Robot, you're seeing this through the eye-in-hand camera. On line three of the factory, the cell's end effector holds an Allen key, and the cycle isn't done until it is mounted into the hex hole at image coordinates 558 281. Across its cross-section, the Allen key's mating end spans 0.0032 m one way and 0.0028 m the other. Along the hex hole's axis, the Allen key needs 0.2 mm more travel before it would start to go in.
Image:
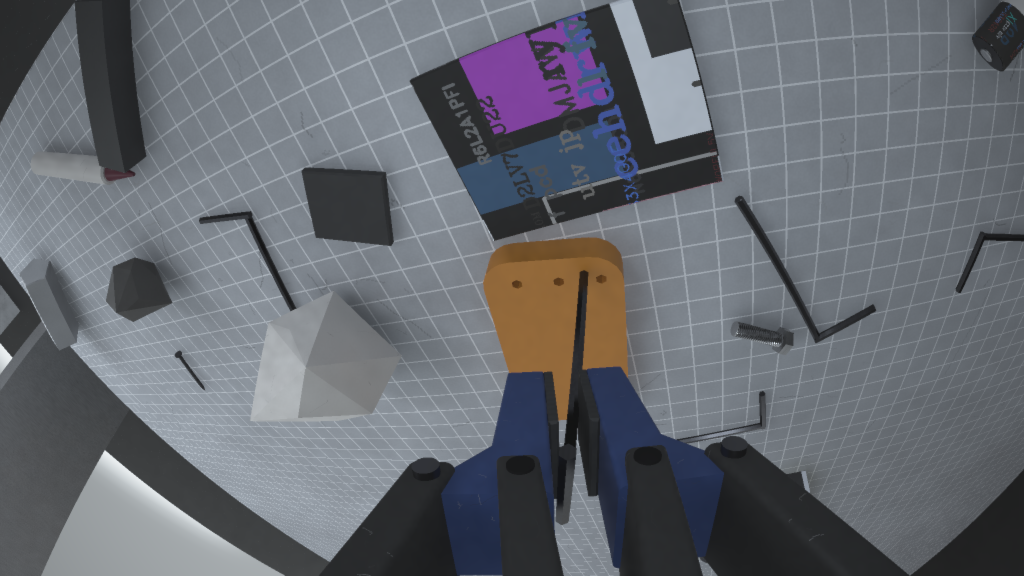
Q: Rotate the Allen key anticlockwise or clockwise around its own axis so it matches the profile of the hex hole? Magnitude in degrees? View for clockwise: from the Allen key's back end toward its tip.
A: Unclear from this view: somewhere between 11° clockwise and 20° anticlockwise. A closer look or another angle would help.

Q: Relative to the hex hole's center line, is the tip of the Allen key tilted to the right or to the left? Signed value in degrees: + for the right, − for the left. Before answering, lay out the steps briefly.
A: Tip at (584, 273)
50 mm back along its center line: (574, 403)
If it were straight, that would be at (578, 403)
The difference has a component of 4.3 px to the left
At about 4.11 px/mm, that's 4.3 / 4.11 = 1.0 mm
Its back end leans asin(1.0 / 50) = 1° that way, so its tip points to the right
Answer: 1

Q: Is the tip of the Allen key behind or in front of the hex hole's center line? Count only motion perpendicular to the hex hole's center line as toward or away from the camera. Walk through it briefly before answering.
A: Tip at (584, 273), hex hole at (558, 281)
Gap along the axis ≈ 0.2 mm
Pushed straight in, it lands at (584, 273)
Its miss has a component of 10.2 px toward the viewer
Scale that way ≈ 2.42 px/mm
Offset = 10.2 / 2.42 = 4.2 mm
Answer: In front

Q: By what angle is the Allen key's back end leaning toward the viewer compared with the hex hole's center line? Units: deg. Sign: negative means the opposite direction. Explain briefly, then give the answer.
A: Tip at (584, 273)
50 mm back along its center line: (574, 403)
If it were straight, that would be at (578, 403)
The difference has a component of 0.5 px away from the viewer
At about 2.39 px/mm, that's 0.5 / 2.39 = 0.2 mm
Its back end leans asin(0.2 / 50) = 0° that way
Answer: 0

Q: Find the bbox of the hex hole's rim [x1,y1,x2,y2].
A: [553, 277, 564, 286]

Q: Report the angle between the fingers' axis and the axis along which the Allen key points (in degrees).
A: 27°

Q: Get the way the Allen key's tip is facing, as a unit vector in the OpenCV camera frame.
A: [0.16, -0.65, 0.74]

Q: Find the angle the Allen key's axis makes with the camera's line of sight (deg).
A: 39°

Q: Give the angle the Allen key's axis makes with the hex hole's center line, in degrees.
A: 1°
